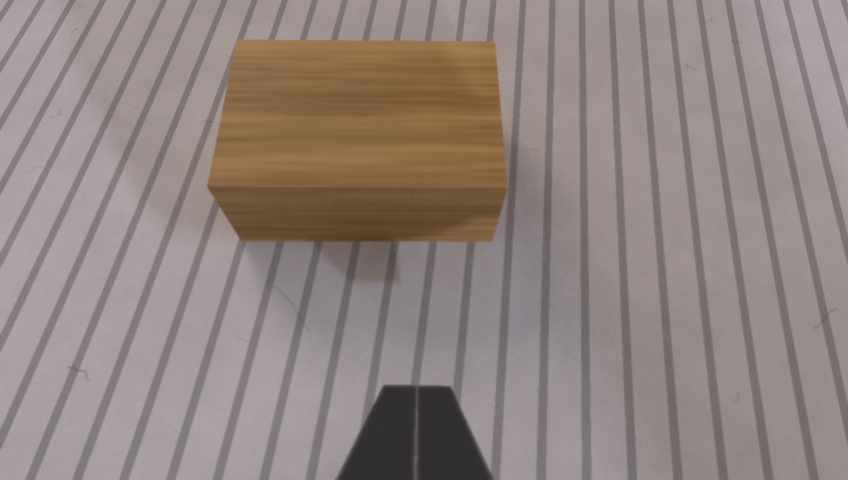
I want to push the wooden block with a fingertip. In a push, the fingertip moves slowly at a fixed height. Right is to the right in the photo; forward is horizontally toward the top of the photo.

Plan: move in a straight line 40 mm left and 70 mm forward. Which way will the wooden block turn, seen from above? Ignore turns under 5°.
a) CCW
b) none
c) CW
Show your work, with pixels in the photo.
The push goes from [416, 402] to [258, 114].
In the photo, it goes mostly up.
The center of mass is at [366, 142]. Projected to the push's height, it's at [363, 119].
The push's line passes left of the center of mass.
Pushing up, left of the center of mass, turns it clockwise.
Answer: c

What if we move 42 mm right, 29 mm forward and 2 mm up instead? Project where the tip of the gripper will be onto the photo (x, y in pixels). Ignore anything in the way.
[610, 262]
